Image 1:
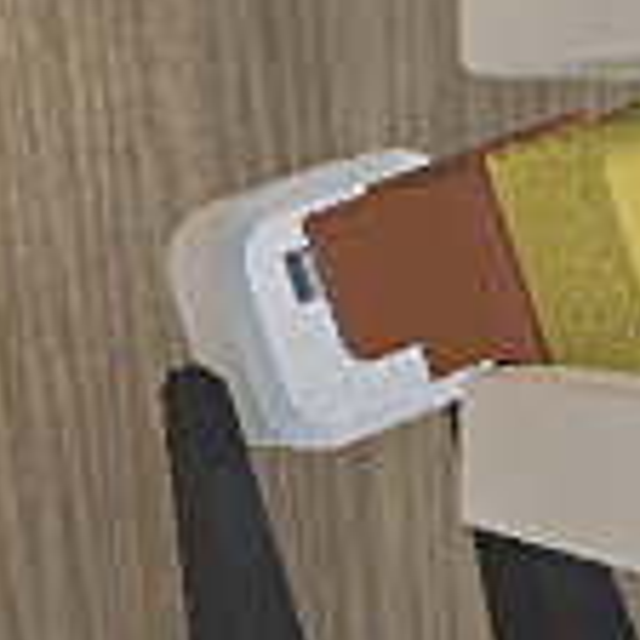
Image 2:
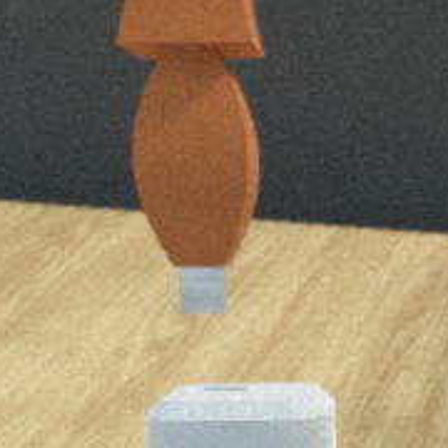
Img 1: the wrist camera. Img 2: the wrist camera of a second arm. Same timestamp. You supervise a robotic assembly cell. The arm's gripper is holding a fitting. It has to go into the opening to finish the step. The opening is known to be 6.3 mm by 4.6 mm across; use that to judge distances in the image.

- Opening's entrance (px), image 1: (322, 267)
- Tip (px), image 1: (336, 265)
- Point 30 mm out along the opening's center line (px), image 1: (458, 250)
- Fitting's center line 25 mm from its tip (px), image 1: (455, 250)
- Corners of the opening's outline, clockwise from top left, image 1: (281, 254), (347, 230), (363, 280), (298, 305)
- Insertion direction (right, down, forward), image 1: [-0.40, 0.06, 0.92]
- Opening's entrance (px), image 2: (224, 388)
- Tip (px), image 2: (204, 312)
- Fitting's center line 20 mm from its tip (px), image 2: (198, 160)
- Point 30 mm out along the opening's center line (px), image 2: (215, 162)
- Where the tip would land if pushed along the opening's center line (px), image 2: (207, 388)
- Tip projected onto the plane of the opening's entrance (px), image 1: (295, 270)
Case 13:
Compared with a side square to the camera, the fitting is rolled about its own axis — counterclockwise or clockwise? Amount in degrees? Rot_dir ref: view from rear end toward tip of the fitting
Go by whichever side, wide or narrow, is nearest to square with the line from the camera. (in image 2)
Unclear from this view: probably between 25.0° clockwise and 3.0° counterclockwise. I'd look again from closer, or from another side.
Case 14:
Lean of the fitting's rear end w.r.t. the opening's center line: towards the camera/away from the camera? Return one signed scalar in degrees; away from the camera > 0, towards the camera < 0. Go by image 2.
0.0
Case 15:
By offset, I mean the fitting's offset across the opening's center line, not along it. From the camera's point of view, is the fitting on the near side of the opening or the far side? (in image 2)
The far side.
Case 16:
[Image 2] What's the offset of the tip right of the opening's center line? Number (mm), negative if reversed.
-2.3
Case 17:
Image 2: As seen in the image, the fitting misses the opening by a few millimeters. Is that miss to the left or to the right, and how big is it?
To the left, 2.3 mm
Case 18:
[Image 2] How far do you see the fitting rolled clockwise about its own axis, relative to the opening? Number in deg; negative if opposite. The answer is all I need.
0.0
